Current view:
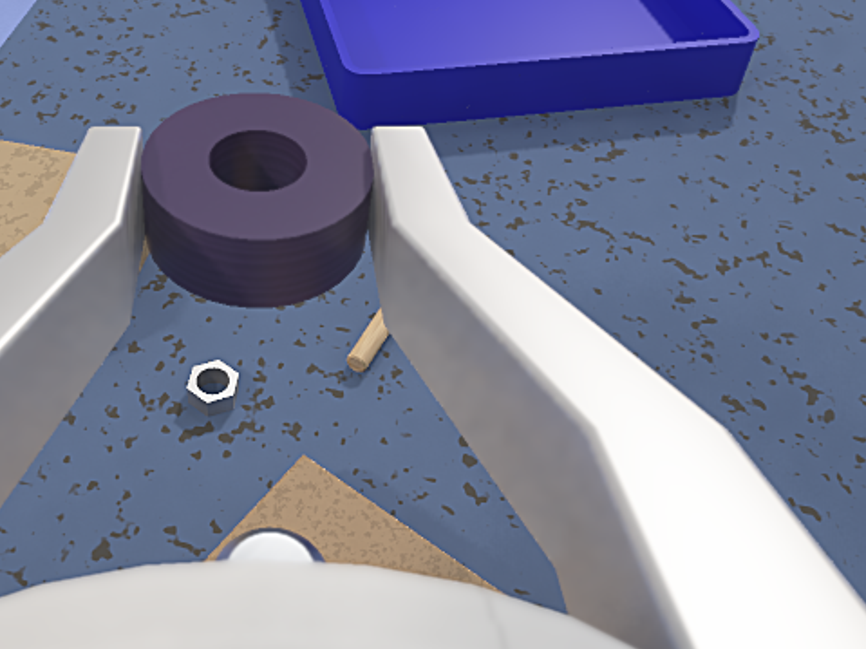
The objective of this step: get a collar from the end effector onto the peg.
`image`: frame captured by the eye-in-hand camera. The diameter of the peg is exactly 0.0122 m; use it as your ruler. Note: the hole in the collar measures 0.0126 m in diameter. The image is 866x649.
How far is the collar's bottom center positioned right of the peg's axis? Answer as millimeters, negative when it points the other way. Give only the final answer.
-1.6

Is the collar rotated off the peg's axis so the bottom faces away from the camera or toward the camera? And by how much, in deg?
toward, 1°

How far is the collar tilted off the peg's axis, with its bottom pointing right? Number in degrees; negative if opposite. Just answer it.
-2

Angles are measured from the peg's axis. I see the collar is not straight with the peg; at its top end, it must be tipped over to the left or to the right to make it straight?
It must be tipped to the left.

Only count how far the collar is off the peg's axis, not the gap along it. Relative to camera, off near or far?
Far

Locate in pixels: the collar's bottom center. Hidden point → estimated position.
(255, 228)

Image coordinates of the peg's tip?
(270, 574)

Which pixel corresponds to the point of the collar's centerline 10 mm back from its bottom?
(257, 171)

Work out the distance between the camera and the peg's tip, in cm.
11.0 cm

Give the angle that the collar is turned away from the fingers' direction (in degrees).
81°

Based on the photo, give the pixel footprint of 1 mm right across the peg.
10.0

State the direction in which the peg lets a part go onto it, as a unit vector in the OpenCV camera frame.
[0.00, 0.76, 0.65]

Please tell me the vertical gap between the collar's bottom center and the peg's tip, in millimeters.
1.6 mm

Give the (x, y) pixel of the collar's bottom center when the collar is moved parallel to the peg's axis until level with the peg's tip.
(255, 237)

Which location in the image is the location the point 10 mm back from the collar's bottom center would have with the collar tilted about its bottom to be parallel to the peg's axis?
(255, 172)

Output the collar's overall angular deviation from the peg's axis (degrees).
2°
